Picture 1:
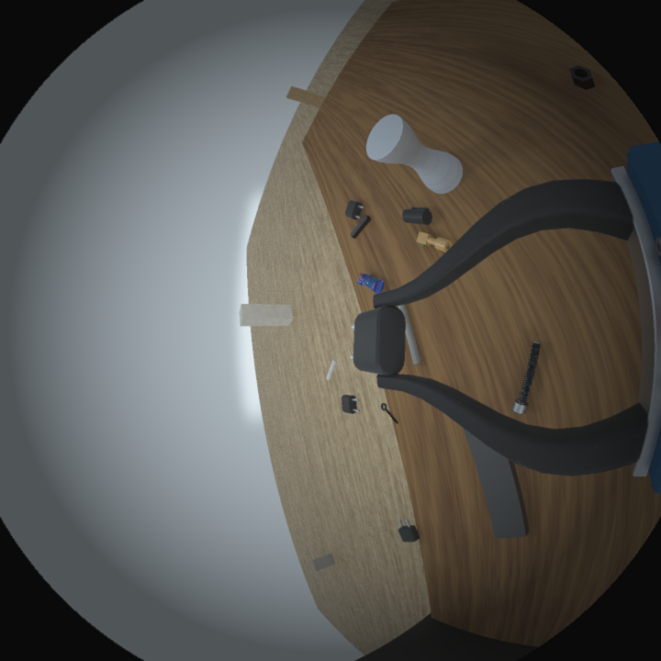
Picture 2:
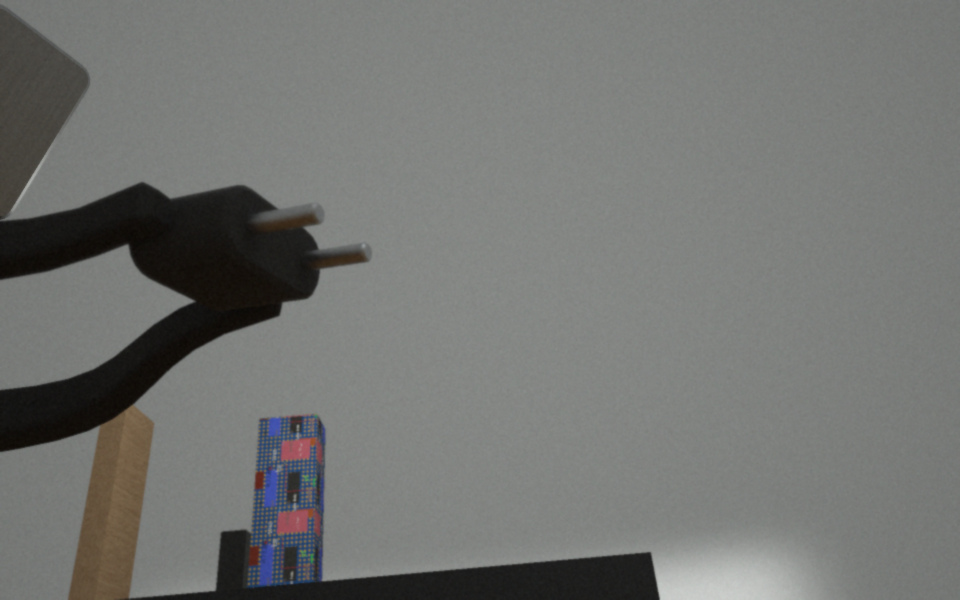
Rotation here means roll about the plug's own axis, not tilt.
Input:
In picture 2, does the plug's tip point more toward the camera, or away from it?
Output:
Toward

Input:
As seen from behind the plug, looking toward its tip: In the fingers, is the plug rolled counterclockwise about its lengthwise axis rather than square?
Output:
No
